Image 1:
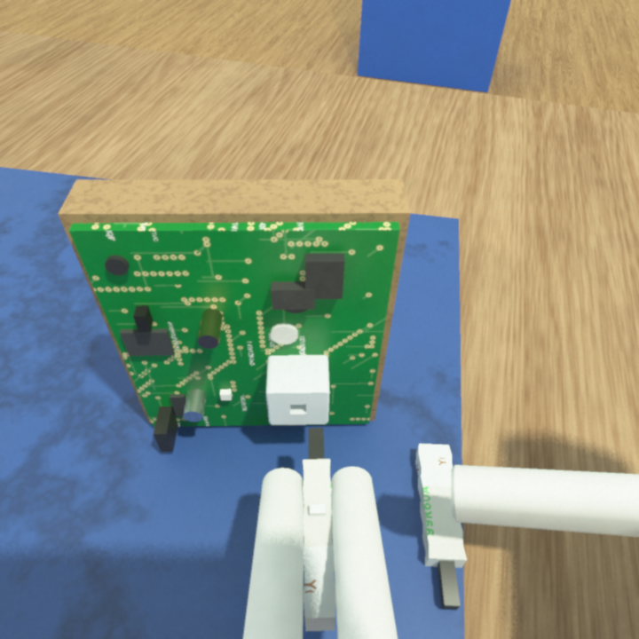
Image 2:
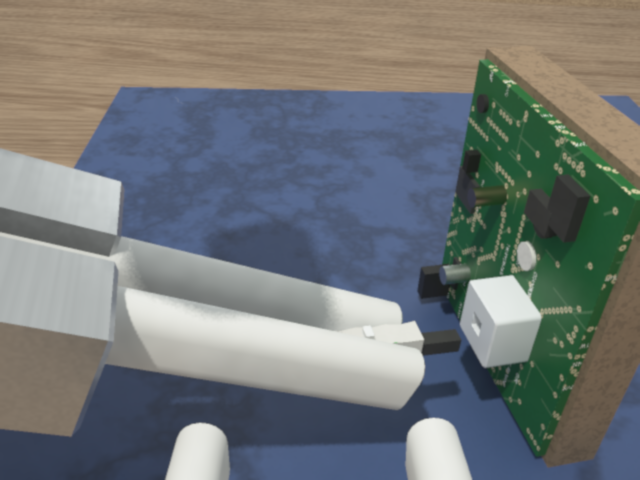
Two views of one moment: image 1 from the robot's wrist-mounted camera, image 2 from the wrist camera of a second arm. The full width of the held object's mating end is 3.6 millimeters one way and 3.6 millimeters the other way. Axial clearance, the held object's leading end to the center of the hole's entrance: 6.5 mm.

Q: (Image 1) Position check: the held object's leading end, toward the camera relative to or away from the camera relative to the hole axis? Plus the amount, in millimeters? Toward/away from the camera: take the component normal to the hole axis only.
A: 0 mm
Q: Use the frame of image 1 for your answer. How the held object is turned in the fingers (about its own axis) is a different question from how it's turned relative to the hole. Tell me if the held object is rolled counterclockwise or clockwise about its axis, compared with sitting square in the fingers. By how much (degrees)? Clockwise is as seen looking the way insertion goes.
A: 0°
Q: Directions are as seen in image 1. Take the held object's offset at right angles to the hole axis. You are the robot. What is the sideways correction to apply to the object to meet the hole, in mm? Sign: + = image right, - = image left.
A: -4 mm
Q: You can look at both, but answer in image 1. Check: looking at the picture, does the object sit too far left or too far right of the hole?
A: Too far right
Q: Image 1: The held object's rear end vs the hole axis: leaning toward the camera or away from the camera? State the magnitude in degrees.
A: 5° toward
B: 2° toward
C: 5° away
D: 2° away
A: B
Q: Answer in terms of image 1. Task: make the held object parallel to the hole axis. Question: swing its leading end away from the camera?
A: No
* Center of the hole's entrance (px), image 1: (298, 409)
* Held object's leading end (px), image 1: (315, 431)
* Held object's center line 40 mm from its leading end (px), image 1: (320, 618)
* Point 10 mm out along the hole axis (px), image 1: (298, 445)
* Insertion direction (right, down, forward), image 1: [-0.02, -0.74, 0.68]
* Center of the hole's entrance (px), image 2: (476, 324)
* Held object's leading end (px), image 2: (457, 340)
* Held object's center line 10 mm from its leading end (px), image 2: (416, 345)
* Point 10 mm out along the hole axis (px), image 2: (436, 329)
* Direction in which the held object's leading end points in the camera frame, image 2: [0.98, -0.08, 0.21]
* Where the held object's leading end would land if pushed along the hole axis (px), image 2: (483, 336)
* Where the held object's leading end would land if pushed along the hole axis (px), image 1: (315, 408)
